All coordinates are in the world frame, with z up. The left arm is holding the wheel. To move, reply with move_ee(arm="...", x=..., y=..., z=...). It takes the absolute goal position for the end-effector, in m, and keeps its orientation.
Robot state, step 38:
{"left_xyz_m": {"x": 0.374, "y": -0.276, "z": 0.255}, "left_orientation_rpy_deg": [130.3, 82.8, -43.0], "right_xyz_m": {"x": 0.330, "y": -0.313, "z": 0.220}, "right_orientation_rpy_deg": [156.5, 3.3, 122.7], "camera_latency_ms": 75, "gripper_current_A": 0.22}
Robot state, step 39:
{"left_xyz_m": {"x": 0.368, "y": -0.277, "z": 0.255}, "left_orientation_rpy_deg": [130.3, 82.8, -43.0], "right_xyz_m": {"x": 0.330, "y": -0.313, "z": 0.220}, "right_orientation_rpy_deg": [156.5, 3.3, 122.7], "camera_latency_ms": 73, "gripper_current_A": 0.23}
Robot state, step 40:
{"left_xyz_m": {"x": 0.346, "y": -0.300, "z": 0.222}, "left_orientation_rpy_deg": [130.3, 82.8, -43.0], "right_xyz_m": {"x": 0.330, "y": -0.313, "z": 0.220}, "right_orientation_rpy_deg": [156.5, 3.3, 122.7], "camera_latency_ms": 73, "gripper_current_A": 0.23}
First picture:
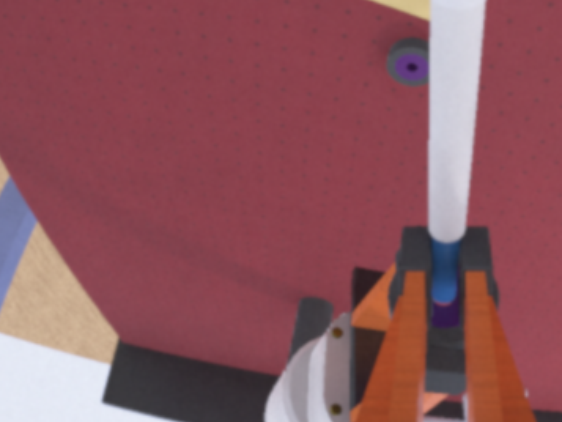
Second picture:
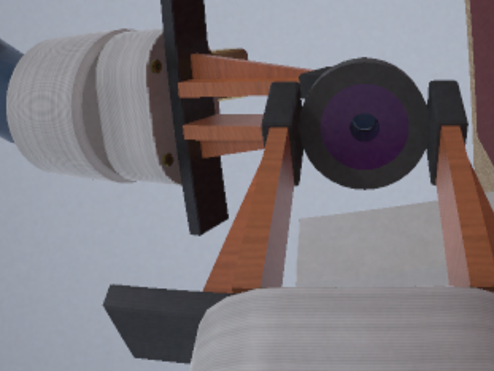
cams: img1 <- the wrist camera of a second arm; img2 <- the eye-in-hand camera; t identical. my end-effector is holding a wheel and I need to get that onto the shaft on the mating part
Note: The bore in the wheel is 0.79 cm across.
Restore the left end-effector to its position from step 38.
move_ee(arm="left", x=0.374, y=-0.276, z=0.255)
